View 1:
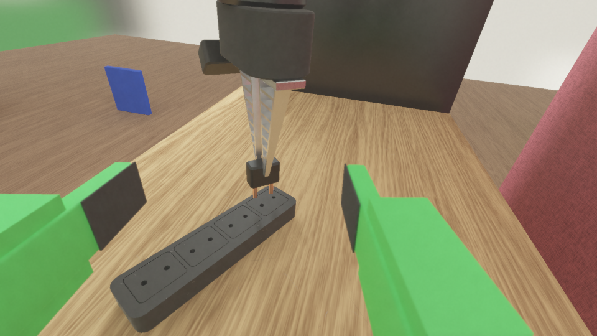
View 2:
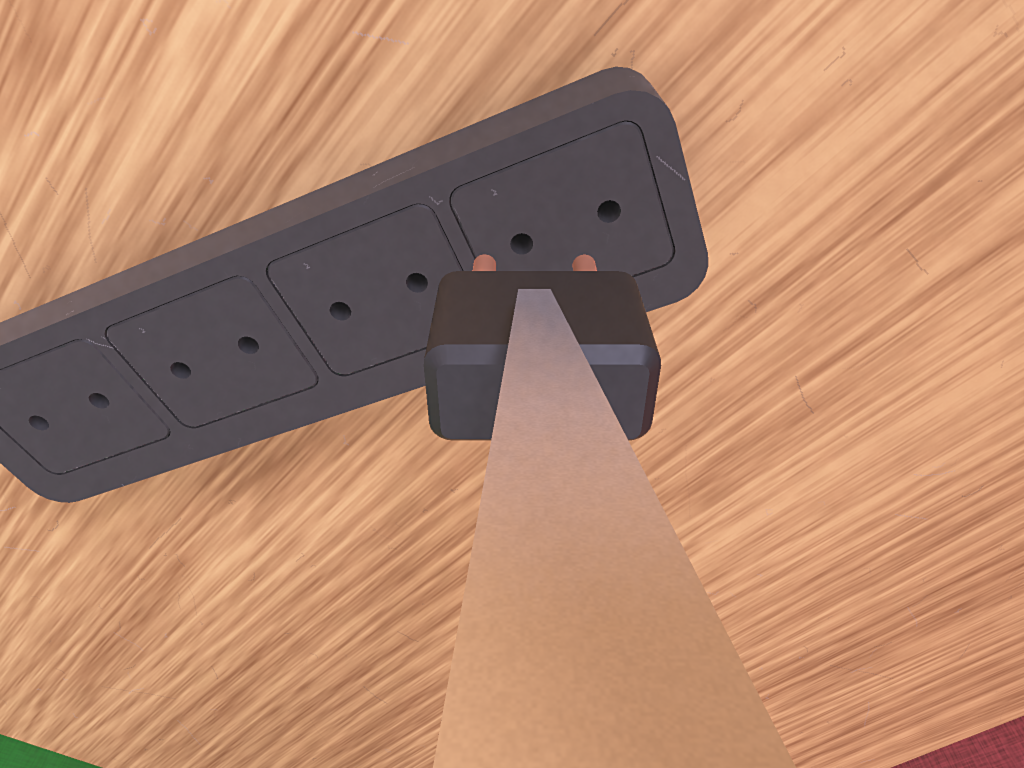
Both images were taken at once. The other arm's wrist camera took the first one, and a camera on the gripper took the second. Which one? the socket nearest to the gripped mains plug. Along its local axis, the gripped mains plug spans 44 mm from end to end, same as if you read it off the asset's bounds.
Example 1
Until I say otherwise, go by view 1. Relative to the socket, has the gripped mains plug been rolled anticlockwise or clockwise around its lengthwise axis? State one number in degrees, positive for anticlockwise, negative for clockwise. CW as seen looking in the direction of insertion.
-21.8
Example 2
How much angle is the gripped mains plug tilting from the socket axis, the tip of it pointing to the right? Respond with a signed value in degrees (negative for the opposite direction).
0.0
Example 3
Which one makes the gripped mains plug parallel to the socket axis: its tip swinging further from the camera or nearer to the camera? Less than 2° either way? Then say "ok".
ok
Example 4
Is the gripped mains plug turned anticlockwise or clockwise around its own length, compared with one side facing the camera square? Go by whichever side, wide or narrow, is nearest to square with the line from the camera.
anticlockwise
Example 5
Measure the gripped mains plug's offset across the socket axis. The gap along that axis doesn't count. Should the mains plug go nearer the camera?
No
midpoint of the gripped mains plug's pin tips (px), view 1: [263, 195]
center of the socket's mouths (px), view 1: [267, 201]
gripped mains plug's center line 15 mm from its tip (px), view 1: [263, 184]
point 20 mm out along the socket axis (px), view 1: [267, 187]
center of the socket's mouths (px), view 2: [564, 228]
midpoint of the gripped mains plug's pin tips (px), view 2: [534, 263]
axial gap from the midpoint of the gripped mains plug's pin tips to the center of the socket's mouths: 12.5 mm
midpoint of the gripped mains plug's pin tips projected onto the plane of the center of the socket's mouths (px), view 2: [532, 237]
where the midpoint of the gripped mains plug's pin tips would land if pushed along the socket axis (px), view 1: [263, 203]
